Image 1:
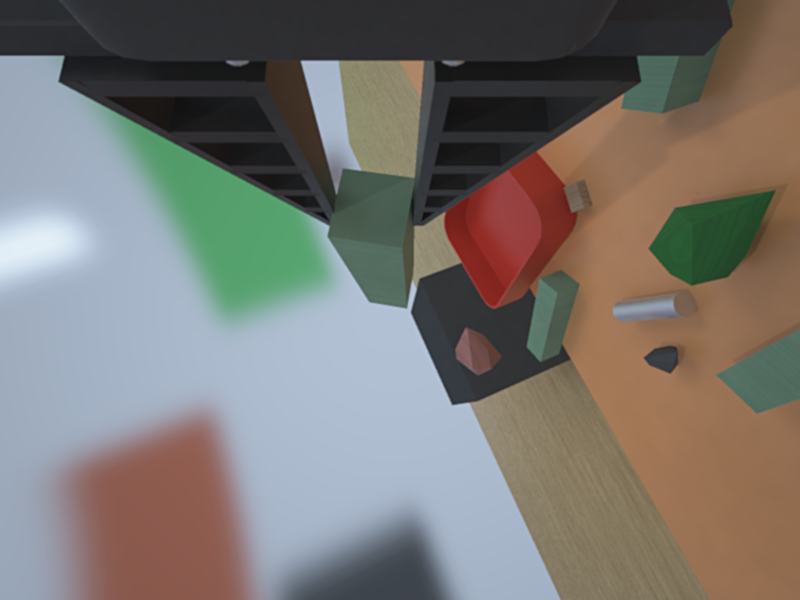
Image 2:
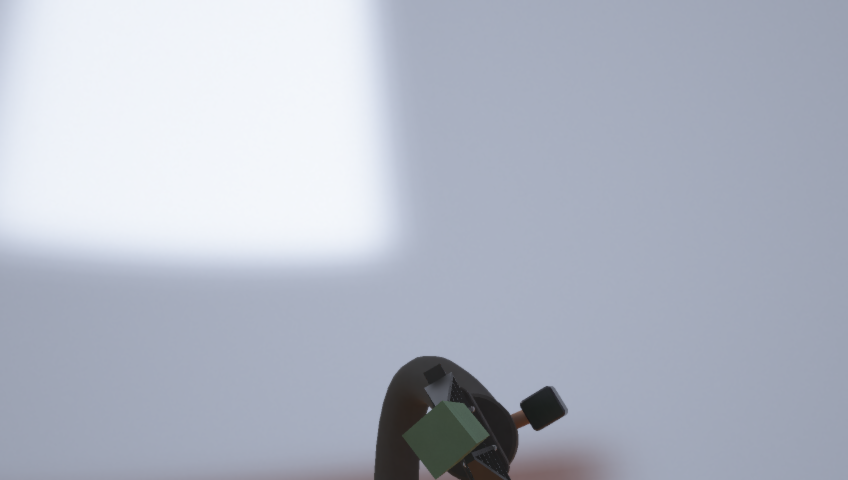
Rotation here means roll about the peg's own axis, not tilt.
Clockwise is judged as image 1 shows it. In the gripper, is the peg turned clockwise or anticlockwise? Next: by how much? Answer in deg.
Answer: clockwise, 10°
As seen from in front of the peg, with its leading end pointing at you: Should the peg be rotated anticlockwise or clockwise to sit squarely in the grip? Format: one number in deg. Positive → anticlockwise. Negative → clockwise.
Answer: -10
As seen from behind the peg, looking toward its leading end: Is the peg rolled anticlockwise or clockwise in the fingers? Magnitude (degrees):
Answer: clockwise, 10°
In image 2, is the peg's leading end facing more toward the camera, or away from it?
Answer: toward
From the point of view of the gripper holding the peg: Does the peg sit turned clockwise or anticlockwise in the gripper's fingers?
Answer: clockwise
